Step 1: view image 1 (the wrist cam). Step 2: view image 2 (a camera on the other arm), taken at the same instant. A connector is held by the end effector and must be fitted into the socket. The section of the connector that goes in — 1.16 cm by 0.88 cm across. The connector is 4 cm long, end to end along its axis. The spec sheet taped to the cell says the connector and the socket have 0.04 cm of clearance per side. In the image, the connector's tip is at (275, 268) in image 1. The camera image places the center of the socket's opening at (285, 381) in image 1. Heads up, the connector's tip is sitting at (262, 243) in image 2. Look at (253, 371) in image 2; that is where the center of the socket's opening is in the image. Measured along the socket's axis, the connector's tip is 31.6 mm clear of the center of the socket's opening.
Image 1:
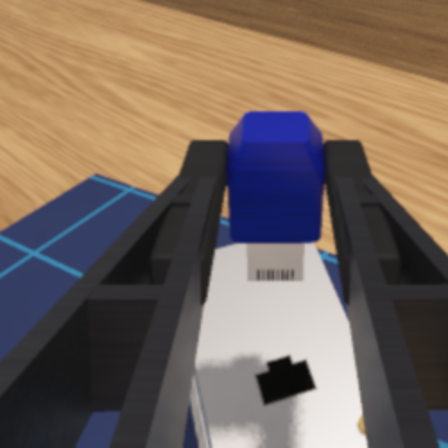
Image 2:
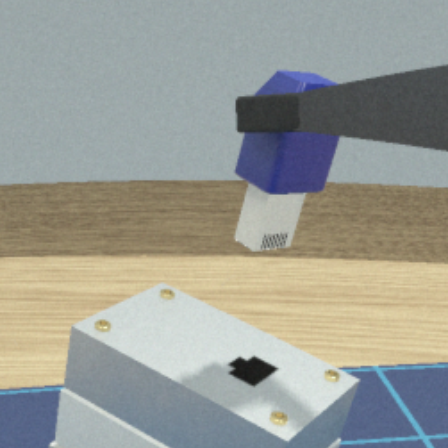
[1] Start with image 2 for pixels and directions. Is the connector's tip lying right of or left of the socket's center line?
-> Left
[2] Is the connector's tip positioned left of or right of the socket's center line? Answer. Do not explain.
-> Left
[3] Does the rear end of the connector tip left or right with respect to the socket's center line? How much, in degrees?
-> Right, 1 deg
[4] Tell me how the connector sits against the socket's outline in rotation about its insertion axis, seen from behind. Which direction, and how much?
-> Clockwise, 17 degrees
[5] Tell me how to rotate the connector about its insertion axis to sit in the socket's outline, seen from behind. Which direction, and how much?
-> Counterclockwise, 17 degrees
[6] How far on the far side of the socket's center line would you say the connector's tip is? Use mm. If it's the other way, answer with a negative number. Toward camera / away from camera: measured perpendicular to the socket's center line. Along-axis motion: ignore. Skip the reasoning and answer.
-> 2.5
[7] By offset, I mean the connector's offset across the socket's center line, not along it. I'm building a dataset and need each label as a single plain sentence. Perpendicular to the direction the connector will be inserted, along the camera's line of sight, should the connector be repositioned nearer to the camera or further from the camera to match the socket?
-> It should be repositioned nearer to the camera.
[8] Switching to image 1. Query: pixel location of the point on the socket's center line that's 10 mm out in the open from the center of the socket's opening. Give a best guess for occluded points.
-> (285, 355)
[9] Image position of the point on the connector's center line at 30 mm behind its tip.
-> (275, 164)
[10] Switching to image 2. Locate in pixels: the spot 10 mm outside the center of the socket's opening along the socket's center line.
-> (263, 335)
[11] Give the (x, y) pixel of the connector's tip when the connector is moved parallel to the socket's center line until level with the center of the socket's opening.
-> (232, 360)
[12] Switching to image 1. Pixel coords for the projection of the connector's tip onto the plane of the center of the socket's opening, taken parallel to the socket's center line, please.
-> (278, 357)
